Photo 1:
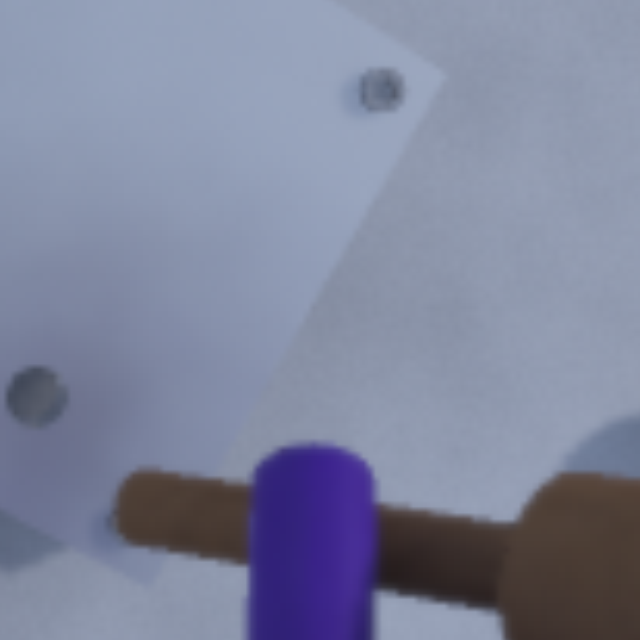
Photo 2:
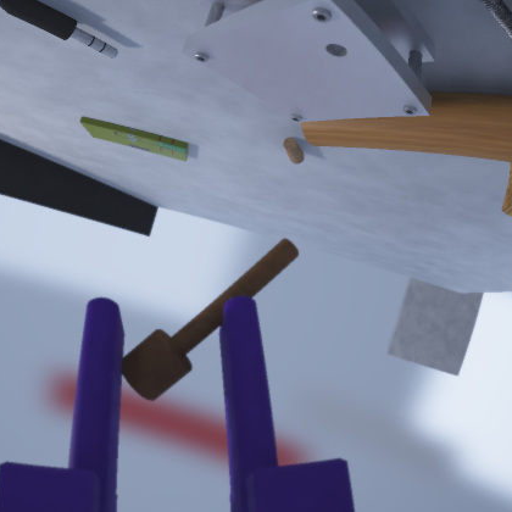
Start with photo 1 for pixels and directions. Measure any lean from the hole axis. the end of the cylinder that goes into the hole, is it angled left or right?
left
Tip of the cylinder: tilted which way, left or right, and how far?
32.2° to the left
